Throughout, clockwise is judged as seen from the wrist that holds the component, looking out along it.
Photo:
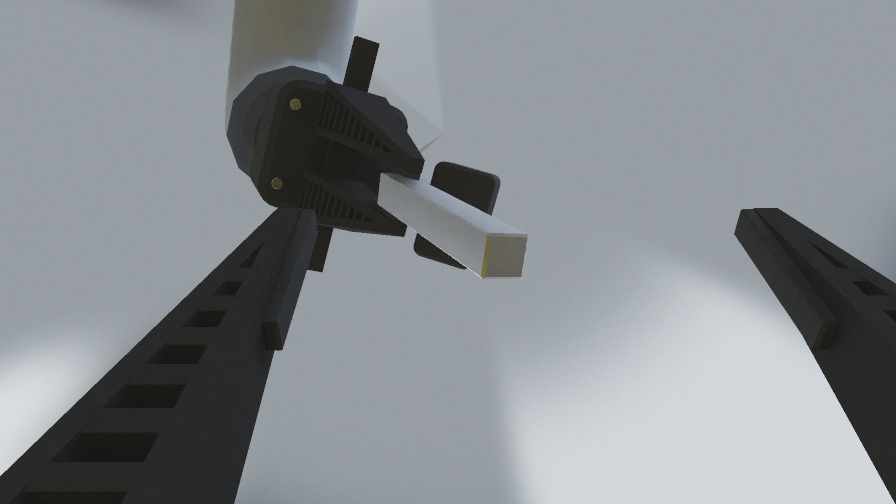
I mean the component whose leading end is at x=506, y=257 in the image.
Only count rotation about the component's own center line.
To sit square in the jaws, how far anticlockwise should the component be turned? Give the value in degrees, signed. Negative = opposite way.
10
